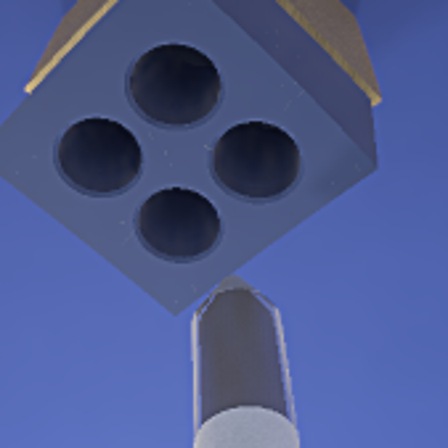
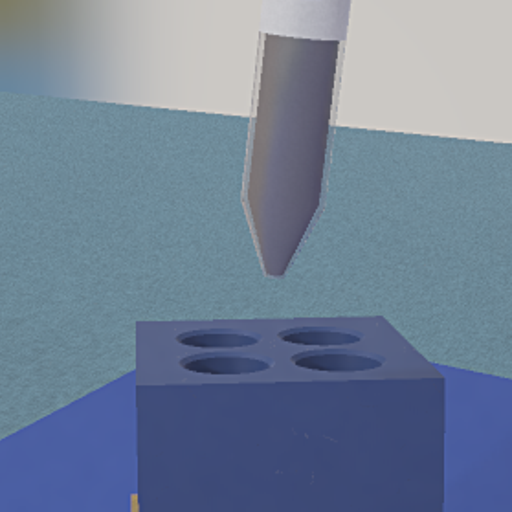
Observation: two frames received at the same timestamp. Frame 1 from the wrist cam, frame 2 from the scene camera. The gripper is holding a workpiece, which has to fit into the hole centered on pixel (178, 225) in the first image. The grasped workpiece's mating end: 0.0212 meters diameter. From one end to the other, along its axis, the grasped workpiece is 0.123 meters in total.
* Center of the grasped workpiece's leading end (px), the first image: (233, 283)
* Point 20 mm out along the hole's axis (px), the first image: (166, 261)
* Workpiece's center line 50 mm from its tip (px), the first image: (243, 409)
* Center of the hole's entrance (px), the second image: (226, 362)
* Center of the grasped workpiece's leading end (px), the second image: (274, 276)
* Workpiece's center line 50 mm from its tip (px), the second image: (297, 80)
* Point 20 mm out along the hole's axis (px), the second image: (226, 289)
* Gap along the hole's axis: 26 mm
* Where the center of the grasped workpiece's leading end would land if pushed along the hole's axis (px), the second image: (274, 374)
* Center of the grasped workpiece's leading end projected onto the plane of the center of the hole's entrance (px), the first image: (242, 235)
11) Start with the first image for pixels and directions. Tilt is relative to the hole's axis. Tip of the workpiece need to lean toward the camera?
Yes
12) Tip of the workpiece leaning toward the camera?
No
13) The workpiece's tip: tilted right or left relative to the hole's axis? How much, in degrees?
Left, 8°
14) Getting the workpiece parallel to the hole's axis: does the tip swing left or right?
Right
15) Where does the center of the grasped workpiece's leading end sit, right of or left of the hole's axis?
Right
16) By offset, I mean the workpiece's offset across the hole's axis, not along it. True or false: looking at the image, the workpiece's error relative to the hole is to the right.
True
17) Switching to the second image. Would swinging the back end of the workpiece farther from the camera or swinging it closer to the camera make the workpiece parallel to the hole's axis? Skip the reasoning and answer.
Farther
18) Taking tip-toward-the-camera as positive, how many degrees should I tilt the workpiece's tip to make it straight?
5 degrees
